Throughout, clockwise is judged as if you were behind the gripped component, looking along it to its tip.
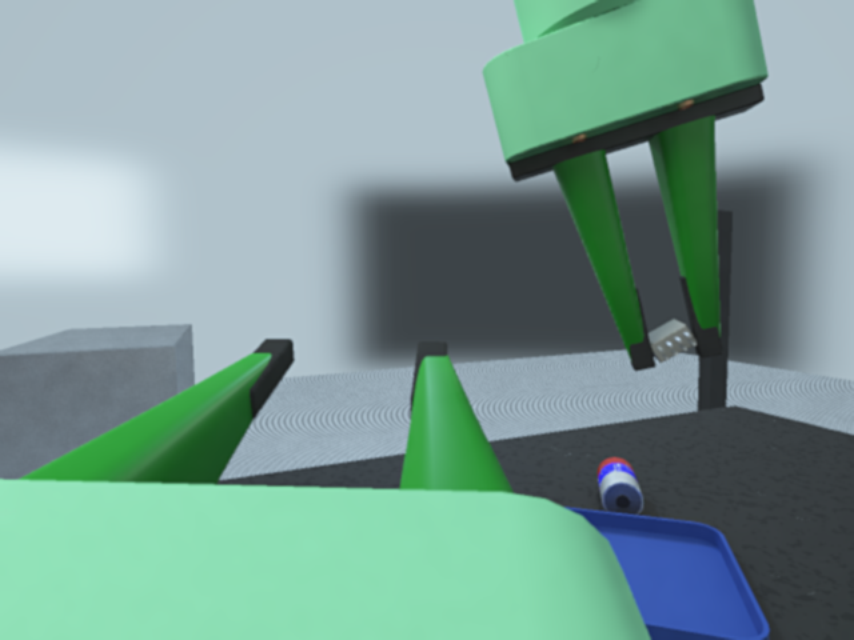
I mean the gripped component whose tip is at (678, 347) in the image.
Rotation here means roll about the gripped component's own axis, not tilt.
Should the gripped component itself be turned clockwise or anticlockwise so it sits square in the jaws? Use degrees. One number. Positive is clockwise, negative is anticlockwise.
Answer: -18
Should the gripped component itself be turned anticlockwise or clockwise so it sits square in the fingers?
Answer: Anticlockwise
